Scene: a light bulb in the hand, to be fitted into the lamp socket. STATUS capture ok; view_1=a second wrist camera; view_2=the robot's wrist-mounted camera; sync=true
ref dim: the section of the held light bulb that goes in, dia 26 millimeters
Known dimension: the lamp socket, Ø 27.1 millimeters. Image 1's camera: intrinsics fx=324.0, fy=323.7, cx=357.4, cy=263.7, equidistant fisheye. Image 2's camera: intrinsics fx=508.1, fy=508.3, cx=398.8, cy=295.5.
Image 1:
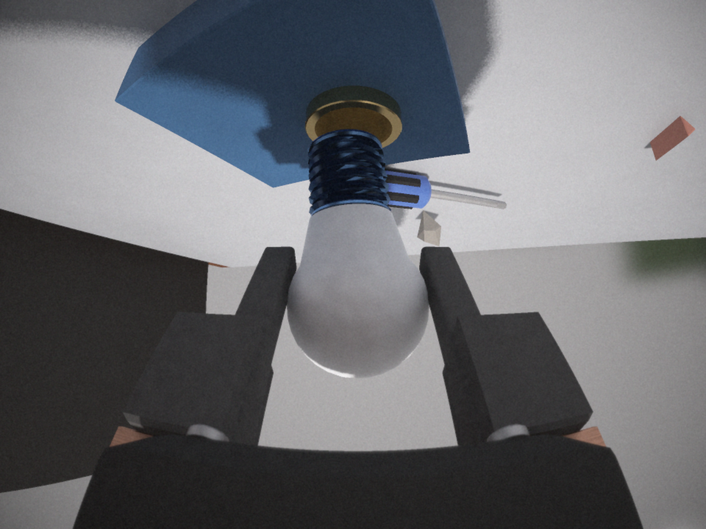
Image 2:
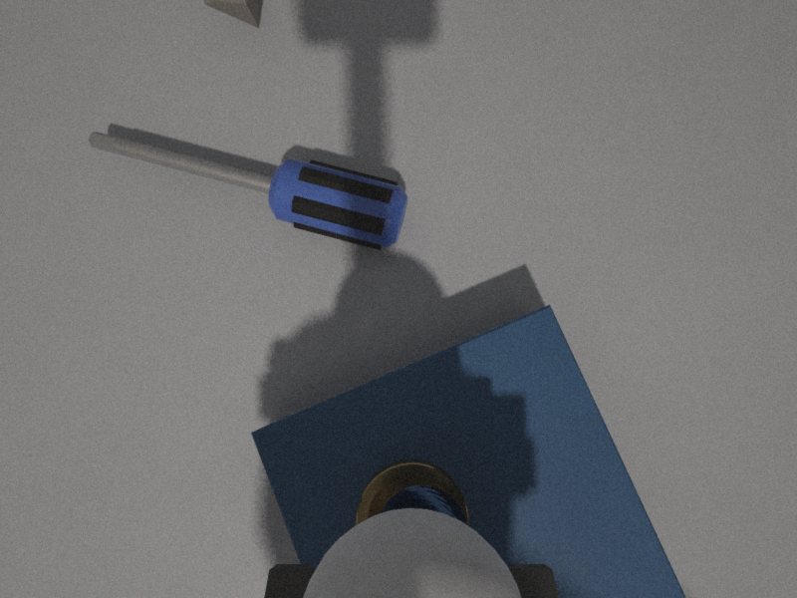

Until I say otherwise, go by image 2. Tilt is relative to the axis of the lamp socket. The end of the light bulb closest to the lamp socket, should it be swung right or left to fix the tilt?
It should be swung left.
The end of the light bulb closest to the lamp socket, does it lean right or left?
It leans right.
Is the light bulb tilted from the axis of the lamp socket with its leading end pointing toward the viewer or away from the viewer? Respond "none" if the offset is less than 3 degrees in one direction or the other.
none
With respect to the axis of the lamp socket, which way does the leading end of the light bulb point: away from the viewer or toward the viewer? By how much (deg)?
1 degree toward
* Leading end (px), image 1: (345, 148)
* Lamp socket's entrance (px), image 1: (353, 130)
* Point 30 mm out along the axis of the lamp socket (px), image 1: (352, 210)
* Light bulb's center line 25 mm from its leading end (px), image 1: (350, 216)
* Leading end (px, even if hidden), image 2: (422, 529)
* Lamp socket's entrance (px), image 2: (412, 521)
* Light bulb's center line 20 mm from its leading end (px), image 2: (419, 558)
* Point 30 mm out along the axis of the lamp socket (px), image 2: (415, 560)
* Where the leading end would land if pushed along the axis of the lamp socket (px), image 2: (421, 521)
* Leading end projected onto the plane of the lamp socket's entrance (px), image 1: (345, 130)
